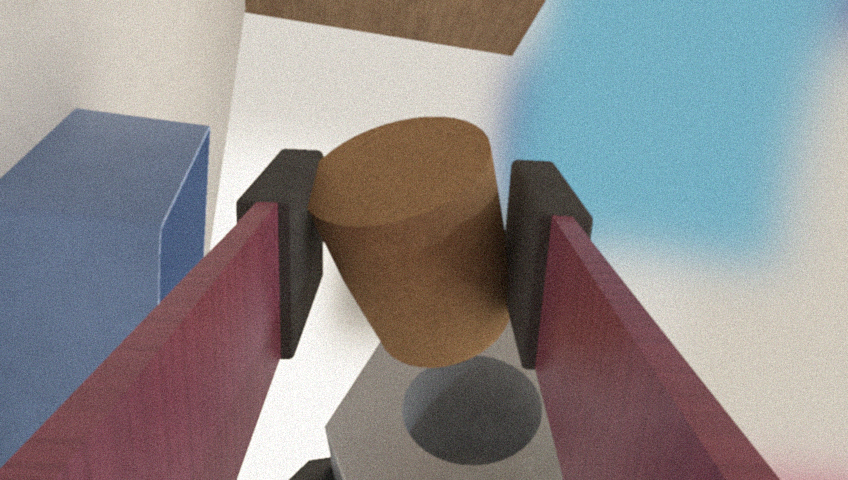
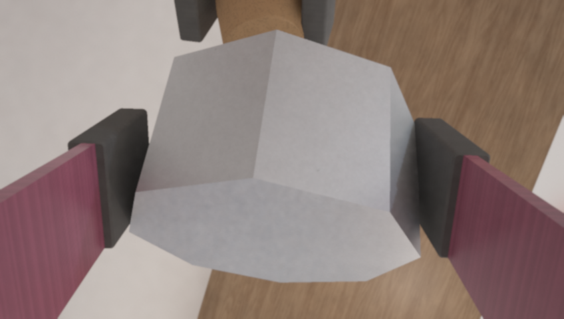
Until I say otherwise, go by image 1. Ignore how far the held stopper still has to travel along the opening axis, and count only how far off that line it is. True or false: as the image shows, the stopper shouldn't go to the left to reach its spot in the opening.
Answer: True
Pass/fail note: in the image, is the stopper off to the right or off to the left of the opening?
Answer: Off to the left
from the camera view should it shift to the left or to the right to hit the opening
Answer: to the right
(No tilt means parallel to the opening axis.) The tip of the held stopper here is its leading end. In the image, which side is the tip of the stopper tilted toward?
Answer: Right
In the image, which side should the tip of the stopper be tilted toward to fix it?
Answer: Left
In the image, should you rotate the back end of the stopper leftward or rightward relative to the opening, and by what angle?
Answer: Rightward, 12°
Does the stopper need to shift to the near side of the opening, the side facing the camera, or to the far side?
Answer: far
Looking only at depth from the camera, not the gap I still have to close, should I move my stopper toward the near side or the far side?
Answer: Toward the far side.
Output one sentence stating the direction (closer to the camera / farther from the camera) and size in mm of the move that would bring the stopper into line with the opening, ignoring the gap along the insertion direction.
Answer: Move it 2.4 mm farther from the camera.
